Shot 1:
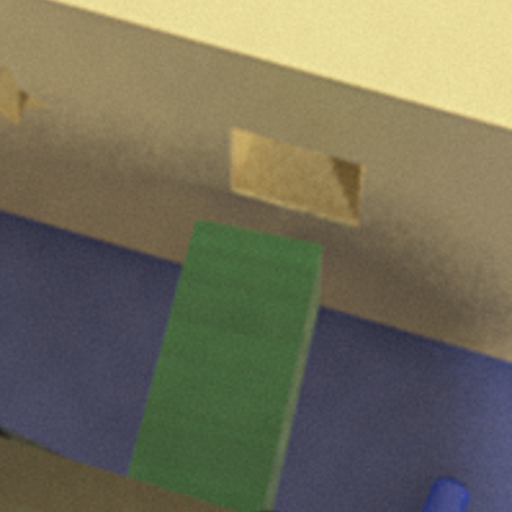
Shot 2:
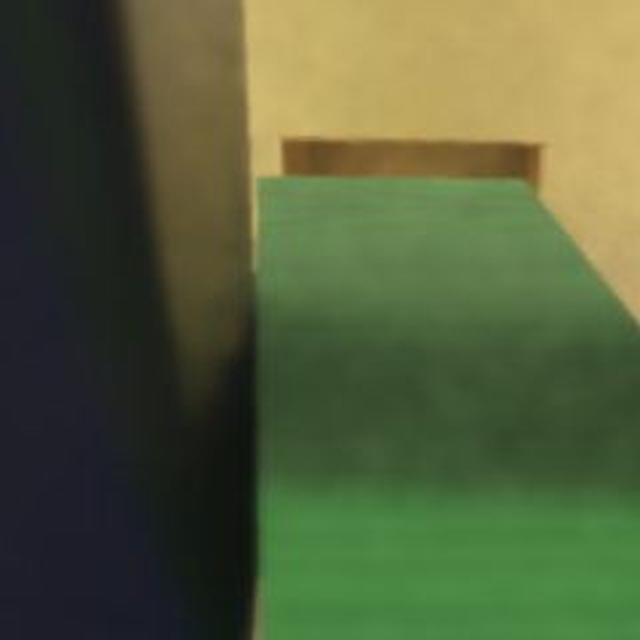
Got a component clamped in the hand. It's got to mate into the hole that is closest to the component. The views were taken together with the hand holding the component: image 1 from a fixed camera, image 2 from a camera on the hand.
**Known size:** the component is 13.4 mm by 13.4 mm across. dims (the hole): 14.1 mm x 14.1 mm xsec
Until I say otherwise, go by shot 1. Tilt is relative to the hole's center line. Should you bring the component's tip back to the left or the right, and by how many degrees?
The right, 5°
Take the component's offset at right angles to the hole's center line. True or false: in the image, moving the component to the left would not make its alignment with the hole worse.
False
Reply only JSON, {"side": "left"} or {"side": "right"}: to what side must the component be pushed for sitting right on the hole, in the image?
{"side": "right"}
